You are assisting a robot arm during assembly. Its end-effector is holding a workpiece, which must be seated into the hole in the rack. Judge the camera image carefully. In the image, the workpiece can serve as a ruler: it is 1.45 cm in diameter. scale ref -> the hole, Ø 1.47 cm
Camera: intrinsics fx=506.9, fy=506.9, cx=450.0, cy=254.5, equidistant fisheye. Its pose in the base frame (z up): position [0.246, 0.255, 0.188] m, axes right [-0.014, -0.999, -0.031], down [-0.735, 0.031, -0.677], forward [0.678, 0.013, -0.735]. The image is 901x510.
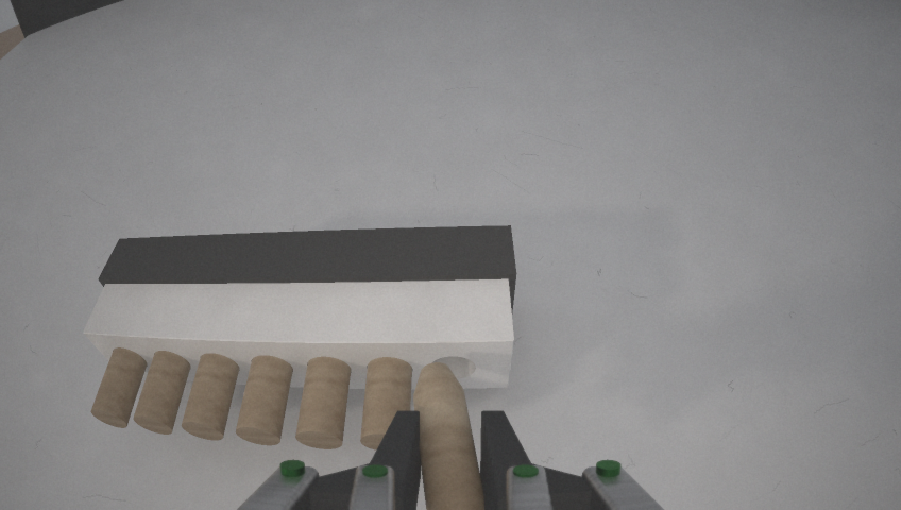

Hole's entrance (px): (452, 368)
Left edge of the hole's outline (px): (429, 368)
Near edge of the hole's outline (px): (453, 356)
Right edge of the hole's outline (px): (475, 368)
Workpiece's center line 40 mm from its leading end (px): (454, 496)
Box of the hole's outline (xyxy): [429, 356, 475, 379]
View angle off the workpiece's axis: 52.9 degrees
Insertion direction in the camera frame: [0.00, -0.74, 0.68]
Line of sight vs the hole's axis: 60.1 degrees
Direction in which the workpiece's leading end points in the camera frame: [-0.14, -0.63, 0.76]
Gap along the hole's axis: 8 mm
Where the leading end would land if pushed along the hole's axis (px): (435, 349)
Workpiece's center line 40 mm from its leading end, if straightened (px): (433, 504)

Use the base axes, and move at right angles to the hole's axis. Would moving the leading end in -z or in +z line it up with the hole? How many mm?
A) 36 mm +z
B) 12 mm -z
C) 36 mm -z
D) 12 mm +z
B

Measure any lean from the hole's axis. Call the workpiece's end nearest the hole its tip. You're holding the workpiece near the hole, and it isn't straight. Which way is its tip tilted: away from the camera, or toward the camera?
away

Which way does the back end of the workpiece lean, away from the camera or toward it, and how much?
Toward the camera, 7.8 degrees.

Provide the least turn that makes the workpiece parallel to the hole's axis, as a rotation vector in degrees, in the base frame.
[0, -7, -8]

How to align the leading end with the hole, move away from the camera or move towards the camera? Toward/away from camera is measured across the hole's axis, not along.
Away

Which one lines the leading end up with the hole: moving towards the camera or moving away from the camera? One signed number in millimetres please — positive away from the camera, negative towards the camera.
12

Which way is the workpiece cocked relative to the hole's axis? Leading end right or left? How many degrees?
Left, 7.6 degrees

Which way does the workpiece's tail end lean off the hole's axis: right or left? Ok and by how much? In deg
Right, 7.6 degrees

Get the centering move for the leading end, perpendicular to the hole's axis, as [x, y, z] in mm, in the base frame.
[-0.1, -4.8, -11.7]

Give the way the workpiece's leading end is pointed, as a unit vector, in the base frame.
[0.98, 0.13, -0.13]

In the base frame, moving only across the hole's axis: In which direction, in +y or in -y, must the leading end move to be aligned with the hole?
-y
